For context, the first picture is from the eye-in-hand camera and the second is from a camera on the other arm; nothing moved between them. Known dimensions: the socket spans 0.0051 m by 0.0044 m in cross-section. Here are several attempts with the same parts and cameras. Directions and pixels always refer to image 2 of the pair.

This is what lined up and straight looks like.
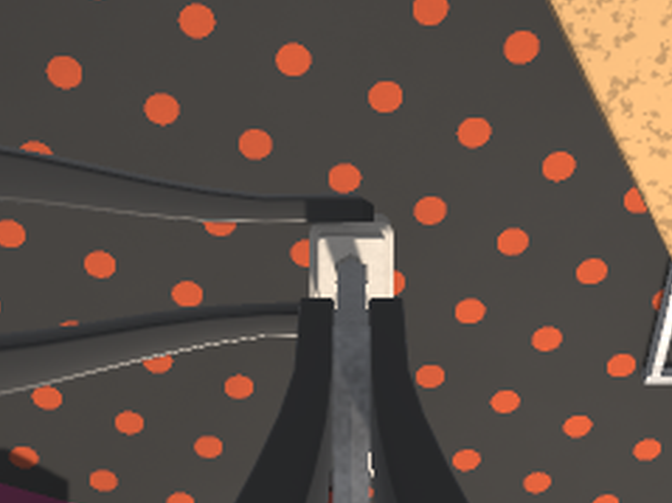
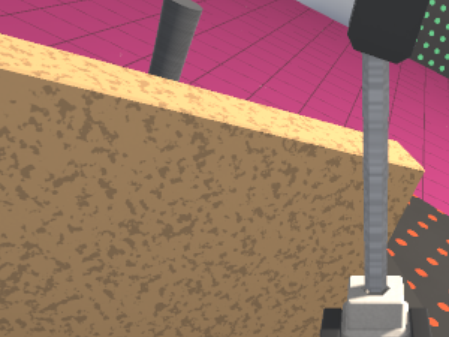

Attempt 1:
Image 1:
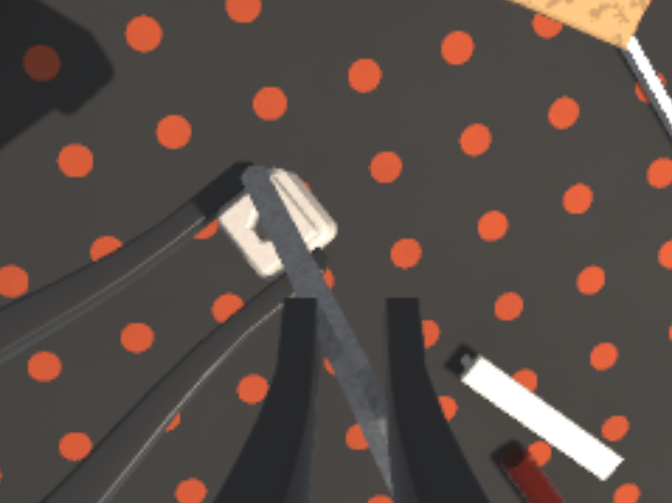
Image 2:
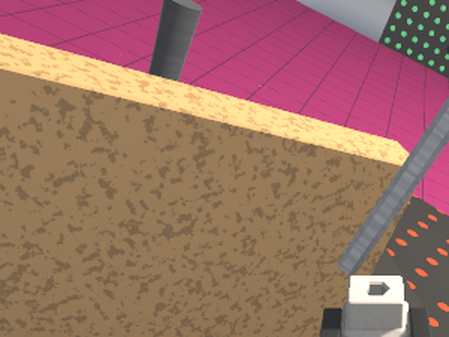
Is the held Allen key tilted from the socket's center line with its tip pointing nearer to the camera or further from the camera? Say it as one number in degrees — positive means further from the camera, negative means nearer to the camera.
1.1
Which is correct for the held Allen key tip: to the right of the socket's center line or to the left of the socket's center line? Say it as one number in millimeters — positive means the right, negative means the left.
-6
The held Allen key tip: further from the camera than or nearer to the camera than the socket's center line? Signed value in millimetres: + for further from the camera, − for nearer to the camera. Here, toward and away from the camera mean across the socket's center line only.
4
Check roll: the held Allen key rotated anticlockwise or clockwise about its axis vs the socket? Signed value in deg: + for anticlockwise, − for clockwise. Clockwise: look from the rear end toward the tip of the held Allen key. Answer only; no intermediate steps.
-15.8
